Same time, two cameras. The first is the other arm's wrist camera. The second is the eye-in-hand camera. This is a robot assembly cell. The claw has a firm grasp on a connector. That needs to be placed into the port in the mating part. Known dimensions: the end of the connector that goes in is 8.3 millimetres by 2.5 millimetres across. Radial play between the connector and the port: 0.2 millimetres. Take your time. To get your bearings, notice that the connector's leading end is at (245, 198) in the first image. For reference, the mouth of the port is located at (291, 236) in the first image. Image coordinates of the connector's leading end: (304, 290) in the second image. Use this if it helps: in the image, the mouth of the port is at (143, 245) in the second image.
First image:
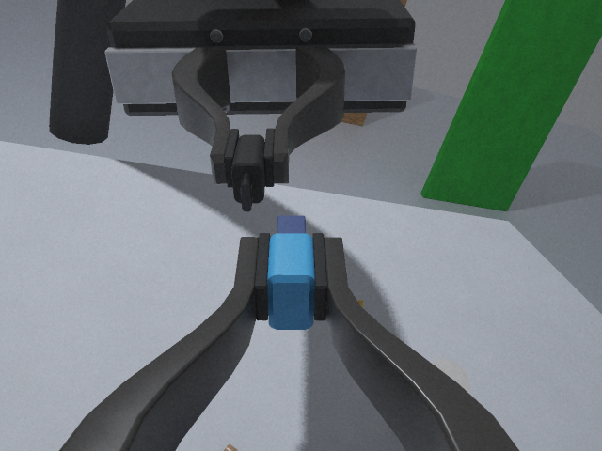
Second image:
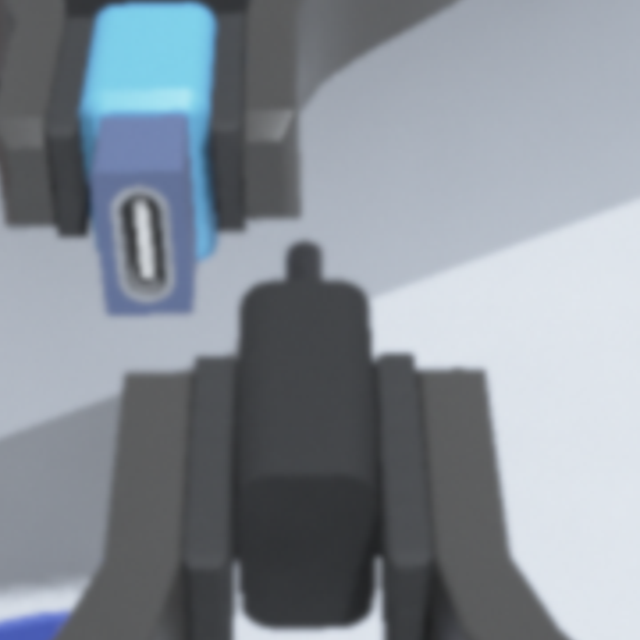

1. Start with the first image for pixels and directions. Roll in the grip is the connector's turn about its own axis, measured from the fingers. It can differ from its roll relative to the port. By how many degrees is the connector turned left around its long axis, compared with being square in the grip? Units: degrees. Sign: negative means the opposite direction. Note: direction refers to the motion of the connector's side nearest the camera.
0.0
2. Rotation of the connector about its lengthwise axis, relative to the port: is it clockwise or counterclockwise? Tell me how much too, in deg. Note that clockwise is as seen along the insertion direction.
1.3 degrees clockwise
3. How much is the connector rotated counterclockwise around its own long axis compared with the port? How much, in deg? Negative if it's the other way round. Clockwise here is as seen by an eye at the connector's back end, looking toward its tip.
-1.3
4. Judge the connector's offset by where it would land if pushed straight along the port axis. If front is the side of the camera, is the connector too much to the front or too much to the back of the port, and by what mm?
Too much to the front, 2.5 mm.
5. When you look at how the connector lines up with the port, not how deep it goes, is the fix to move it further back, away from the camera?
Yes
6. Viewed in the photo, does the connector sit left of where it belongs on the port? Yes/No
Yes
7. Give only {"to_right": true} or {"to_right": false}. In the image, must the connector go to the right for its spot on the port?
{"to_right": true}
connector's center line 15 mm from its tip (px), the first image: (249, 170)
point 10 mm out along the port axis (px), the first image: (291, 213)
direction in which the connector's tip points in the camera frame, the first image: [0.01, 0.57, -0.82]
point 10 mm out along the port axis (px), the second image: (134, 326)
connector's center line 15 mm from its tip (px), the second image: (306, 434)
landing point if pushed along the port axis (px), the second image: (303, 199)
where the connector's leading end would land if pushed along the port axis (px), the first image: (242, 224)
